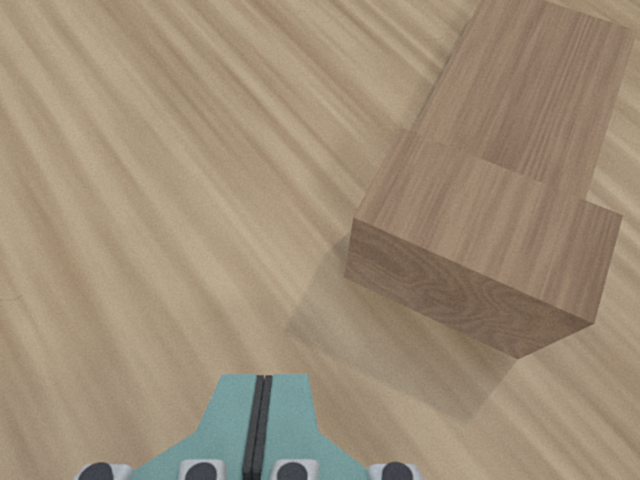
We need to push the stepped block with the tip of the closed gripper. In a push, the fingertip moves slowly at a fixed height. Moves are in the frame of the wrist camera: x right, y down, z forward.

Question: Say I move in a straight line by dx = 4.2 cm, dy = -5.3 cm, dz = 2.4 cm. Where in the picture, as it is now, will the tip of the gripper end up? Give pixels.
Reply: (444, 164)

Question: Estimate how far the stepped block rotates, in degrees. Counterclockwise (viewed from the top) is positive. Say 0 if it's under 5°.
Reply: -6

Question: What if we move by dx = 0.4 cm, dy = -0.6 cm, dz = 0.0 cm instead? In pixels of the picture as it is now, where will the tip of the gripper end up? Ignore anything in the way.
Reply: (285, 383)

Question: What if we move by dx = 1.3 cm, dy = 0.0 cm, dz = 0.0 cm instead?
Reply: (329, 410)

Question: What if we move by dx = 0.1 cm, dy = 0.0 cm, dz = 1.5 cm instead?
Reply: (277, 387)

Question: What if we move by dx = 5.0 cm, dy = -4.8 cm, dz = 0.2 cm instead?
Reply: (510, 171)
